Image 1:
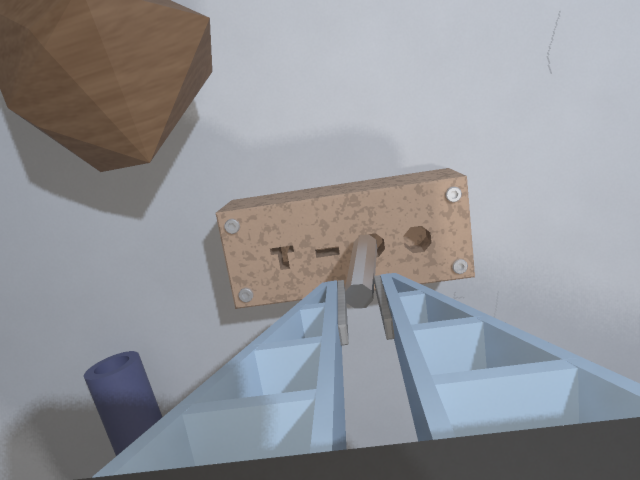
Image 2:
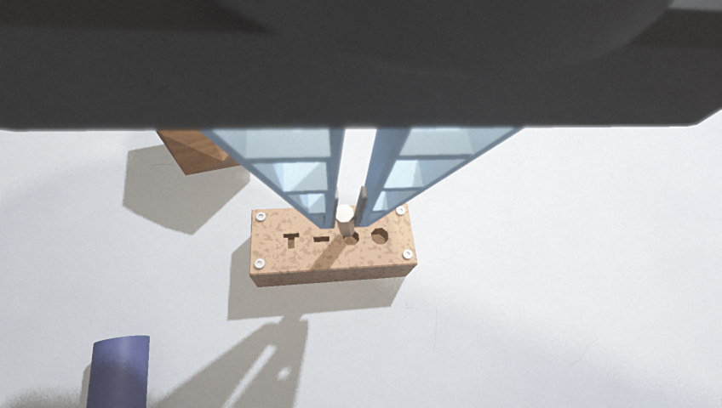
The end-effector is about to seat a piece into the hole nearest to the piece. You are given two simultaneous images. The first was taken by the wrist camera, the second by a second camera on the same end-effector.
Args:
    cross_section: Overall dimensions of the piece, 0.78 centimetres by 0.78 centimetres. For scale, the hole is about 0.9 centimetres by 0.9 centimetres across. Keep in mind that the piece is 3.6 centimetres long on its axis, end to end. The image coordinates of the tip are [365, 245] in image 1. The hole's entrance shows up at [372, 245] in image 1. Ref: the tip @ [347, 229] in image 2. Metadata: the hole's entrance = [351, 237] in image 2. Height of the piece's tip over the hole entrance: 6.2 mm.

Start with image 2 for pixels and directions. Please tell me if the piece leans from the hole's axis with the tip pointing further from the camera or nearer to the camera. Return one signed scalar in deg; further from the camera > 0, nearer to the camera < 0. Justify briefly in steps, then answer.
Tip at [347, 229]
30 mm back along its center line: [344, 216]
If it were straight, that would be at [352, 206]
The difference has a component of 10.7 px nearer to the camera
At about 1.96 px/mm, that's 10.7 / 1.96 = 5.5 mm
Its tail end leans asin(5.5 / 30) = 11° that way, so its tip points further from the camera
=> 11
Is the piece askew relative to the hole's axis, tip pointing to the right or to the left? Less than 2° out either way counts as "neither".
right
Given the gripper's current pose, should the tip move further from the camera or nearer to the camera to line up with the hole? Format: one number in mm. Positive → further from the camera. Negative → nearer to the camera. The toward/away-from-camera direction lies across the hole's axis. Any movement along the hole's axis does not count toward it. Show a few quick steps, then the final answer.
Image 2: tip at [347, 229], hole at [351, 237]
Image 1: tip at [365, 245], hole at [372, 245]
Let g be the gap along the axis, d the offset away from image 2's camera, and s the offset to the right in image 2
s ≈ -3.0 mm
In image 2 it looks 3.5 mm out along the axis: 0.35 g + 0.94 d + 0.02 s = 3.5
In image 1 it looks -0.9 mm out along the axis: 0.26 g - 0.87 d + 0.42 s = -0.9
Solving: g = 6.3 mm, d = 1.5 mm
=> -1.5
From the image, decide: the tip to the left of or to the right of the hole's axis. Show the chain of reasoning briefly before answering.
Tip at [347, 229], hole at [351, 237]
Gap along the axis ≈ 6.2 mm
Pushed straight in, it lands at [346, 233]
Its miss has a component of 5.4 px to the left
Scale that way ≈ 1.79 px/mm
Offset = 5.4 / 1.79 = 3.0 mm
=> left
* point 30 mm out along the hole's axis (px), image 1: [379, 271]
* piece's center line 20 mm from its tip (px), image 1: [362, 271]
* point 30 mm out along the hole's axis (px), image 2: [356, 216]
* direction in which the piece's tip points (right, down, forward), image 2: [0.00, 0.28, 0.96]
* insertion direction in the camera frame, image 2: [-0.12, 0.43, 0.90]
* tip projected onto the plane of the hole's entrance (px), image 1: [364, 240]
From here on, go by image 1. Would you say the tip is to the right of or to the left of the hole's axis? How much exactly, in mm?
2.8 mm left
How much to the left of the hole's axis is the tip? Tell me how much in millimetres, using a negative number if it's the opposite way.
2.8
